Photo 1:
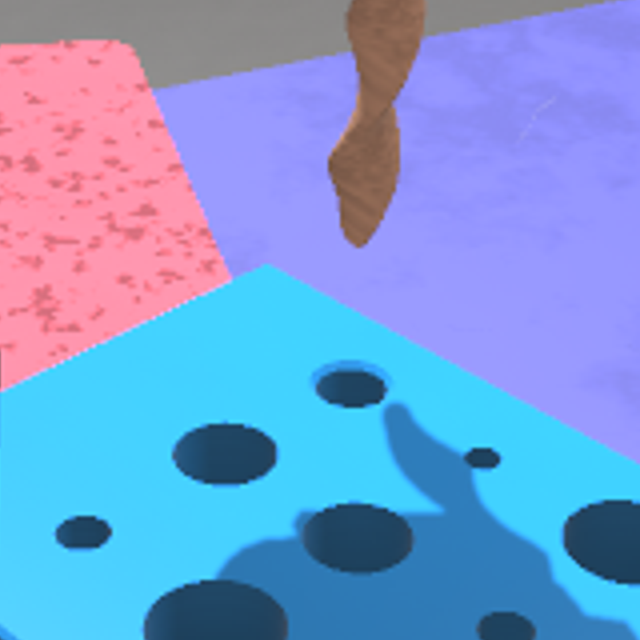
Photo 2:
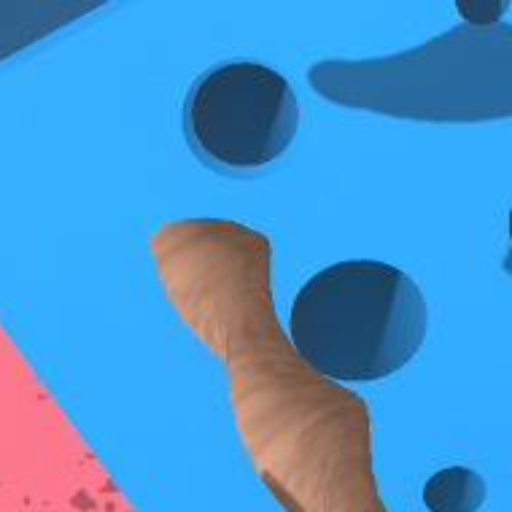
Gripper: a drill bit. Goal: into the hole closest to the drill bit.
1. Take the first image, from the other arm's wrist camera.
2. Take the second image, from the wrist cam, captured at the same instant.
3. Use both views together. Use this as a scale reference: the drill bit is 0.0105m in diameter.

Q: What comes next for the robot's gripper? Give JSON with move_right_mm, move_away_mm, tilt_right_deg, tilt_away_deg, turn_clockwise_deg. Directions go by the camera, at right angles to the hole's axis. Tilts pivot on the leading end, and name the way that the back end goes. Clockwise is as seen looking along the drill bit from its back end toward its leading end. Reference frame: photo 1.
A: {"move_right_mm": 0.6, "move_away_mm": -4.1, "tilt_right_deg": -4, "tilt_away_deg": 16, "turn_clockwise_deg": 0}
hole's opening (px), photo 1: [351, 383]
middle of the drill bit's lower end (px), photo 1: [355, 222]
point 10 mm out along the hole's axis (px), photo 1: [354, 328]
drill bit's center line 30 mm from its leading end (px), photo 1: [378, 66]
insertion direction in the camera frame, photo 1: [-0.04, 0.82, 0.57]
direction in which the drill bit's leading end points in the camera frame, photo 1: [-0.11, 0.63, 0.77]
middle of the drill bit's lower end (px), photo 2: [203, 240]
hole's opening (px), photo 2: [245, 120]
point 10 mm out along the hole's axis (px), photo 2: [246, 166]
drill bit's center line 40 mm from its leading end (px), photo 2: [344, 497]
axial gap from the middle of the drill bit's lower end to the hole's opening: 26.0 mm
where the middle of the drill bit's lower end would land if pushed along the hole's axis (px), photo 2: [205, 112]
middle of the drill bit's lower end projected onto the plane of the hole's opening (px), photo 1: [348, 368]
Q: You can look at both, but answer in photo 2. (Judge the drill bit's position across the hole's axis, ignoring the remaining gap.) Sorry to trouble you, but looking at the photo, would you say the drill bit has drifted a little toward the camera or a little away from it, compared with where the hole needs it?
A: toward
